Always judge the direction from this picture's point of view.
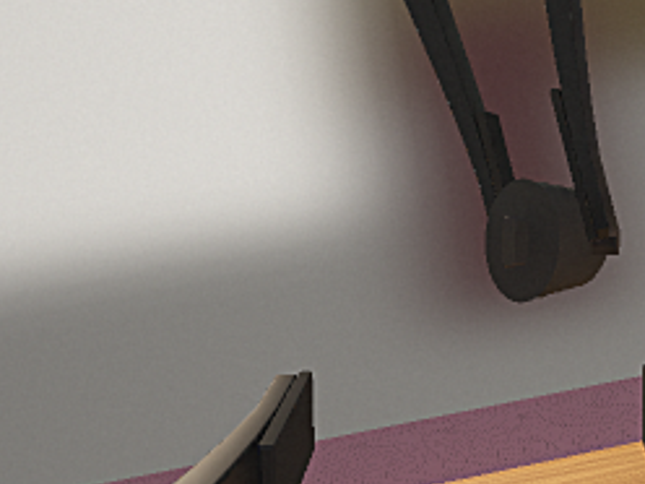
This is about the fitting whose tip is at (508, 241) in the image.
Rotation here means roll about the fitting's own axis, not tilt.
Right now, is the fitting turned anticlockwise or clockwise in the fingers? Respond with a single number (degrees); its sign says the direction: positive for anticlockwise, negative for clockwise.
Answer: -17

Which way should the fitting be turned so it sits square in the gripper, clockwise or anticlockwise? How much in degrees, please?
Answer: anticlockwise, 17 degrees
